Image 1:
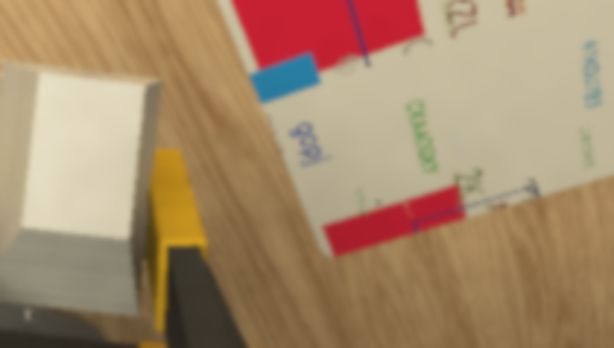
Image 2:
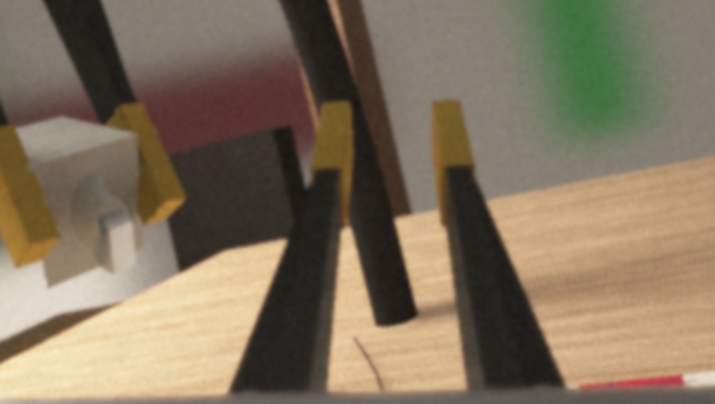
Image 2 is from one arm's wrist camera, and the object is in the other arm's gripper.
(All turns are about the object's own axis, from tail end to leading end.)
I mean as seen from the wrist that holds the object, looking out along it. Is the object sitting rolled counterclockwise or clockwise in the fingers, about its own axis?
Clockwise

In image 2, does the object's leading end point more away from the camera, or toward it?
Toward

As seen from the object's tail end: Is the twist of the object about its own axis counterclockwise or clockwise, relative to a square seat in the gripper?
Clockwise
